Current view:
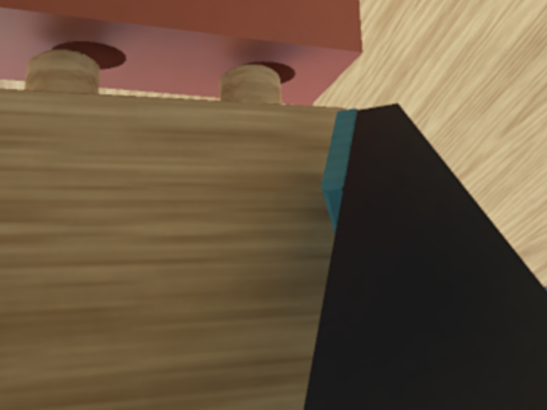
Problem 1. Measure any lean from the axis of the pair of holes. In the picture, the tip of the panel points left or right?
left
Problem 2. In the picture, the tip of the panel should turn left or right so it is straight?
right
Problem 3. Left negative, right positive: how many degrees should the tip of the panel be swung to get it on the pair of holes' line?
2°
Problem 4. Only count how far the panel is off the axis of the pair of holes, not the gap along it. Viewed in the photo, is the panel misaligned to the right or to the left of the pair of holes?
Left
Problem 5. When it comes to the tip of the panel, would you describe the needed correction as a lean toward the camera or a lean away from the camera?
Toward
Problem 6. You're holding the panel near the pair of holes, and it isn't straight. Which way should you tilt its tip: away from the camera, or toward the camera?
toward
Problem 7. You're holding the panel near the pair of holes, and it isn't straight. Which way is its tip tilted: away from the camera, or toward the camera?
away
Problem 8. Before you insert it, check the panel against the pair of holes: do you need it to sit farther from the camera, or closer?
Farther
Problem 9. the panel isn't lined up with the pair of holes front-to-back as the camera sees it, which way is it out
forward, toward the camera
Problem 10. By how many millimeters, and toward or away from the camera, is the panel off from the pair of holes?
2.0 mm toward the camera.
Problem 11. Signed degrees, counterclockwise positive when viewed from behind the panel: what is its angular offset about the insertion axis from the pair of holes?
+4
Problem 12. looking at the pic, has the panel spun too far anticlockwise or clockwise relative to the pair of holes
anticlockwise
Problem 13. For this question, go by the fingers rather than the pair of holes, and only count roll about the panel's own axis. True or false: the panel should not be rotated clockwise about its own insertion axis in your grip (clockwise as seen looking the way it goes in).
True
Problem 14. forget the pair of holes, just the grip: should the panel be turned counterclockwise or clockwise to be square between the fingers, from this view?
counterclockwise
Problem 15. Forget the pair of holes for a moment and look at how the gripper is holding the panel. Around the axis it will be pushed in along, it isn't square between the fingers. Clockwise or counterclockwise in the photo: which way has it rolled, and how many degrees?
clockwise, 31 degrees
